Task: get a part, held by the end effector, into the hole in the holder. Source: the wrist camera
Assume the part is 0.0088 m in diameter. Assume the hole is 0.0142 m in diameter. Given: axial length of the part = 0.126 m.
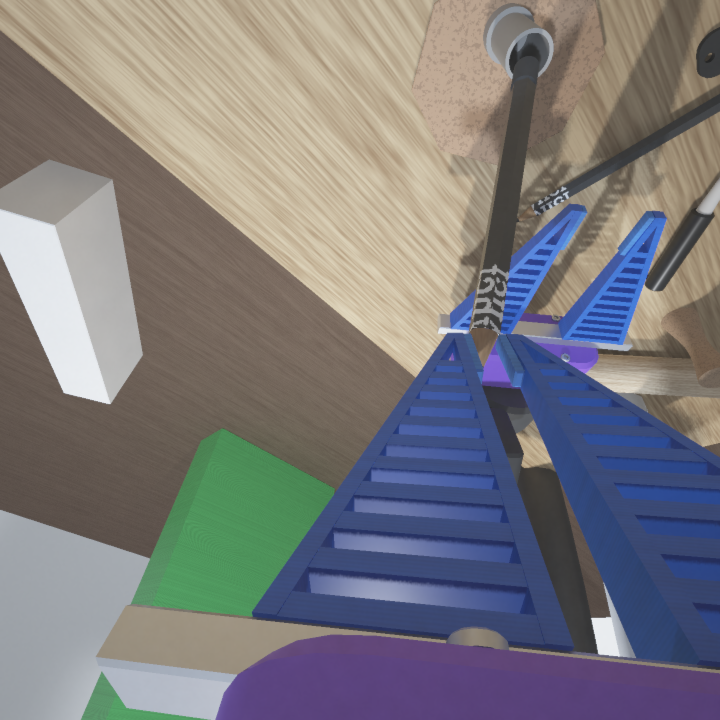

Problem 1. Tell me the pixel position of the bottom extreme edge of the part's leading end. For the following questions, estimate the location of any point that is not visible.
(523, 75)
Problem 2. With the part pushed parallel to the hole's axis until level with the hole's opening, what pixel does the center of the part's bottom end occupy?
(525, 65)
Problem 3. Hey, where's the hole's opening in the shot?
(529, 56)
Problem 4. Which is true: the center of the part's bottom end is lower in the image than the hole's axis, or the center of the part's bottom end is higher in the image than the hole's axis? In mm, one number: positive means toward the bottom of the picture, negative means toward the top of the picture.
2.6
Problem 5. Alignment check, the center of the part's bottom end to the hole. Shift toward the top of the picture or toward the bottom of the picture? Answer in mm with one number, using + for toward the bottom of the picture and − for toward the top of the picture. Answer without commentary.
-2.6
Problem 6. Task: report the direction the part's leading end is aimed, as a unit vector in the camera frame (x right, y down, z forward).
[0.26, -0.91, 0.34]
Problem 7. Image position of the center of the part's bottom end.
(526, 66)
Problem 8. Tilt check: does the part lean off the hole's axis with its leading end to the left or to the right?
Right
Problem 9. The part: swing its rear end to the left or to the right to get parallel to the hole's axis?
Right
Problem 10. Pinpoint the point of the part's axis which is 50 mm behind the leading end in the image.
(510, 165)
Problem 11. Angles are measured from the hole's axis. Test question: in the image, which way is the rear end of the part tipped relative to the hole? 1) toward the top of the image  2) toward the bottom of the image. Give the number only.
2
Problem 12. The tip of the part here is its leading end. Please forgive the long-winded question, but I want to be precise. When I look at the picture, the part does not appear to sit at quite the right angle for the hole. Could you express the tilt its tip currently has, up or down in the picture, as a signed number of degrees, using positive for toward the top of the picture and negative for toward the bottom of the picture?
+22°
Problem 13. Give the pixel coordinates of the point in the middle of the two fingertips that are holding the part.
(483, 340)
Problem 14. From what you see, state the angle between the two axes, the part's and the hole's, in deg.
24°
